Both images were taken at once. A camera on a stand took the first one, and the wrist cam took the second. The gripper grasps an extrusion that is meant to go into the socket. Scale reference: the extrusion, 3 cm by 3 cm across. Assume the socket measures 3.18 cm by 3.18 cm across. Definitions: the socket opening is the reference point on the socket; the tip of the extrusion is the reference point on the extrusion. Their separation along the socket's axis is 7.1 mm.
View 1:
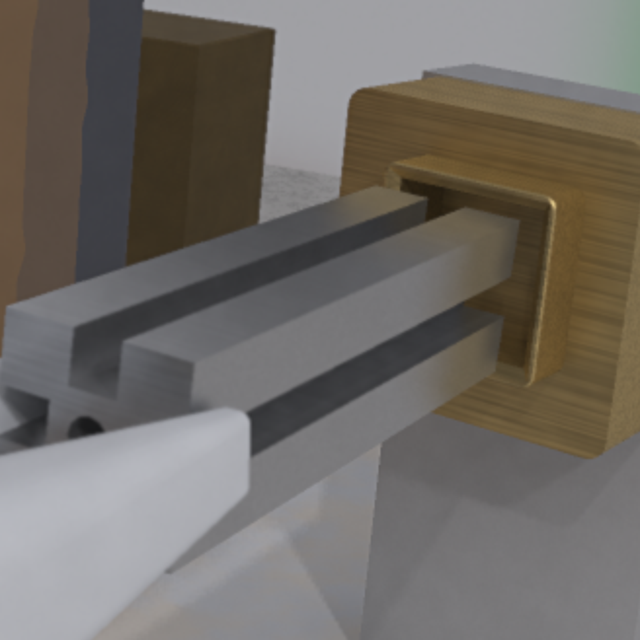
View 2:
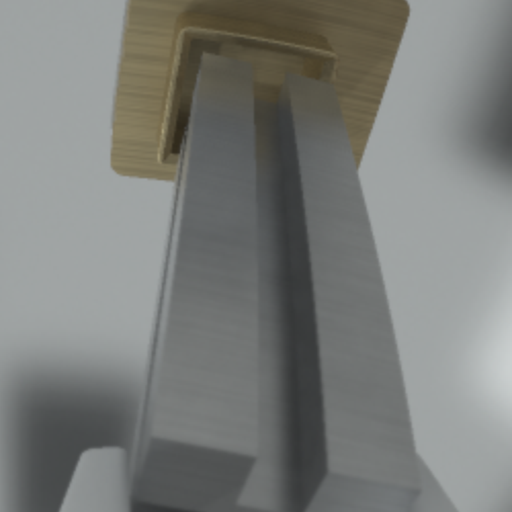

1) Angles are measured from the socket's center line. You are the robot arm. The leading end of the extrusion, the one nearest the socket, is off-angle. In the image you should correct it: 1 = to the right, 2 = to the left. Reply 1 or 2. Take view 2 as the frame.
2

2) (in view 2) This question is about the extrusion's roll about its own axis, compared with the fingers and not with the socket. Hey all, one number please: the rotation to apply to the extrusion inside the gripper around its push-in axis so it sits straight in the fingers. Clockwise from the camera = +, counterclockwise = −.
-6.3°

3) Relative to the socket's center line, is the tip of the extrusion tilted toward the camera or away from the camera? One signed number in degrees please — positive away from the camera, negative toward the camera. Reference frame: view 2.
2.5

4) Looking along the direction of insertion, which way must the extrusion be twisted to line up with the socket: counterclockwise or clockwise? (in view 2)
counterclockwise

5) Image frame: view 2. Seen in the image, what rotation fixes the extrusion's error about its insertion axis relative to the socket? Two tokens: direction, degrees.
anticlockwise 2.0
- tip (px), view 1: (435, 278)
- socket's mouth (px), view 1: (456, 274)
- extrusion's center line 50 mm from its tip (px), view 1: (314, 334)
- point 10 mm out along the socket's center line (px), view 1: (431, 282)
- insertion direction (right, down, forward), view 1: [0.53, -0.16, 0.83]
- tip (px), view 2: (253, 124)
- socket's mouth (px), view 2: (246, 110)
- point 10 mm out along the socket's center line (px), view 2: (251, 127)
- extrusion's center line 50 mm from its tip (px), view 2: (255, 236)
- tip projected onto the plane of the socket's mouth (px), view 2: (249, 111)
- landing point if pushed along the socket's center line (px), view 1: (453, 271)

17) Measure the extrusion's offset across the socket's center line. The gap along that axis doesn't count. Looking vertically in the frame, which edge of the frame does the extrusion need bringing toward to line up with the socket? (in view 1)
The bottom edge

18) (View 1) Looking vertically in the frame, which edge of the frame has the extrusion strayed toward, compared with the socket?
The top edge

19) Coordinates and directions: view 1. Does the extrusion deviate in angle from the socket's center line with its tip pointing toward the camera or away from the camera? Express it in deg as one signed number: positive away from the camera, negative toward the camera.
5.5

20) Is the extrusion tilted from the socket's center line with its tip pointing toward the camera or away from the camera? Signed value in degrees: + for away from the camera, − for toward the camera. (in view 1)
5.5
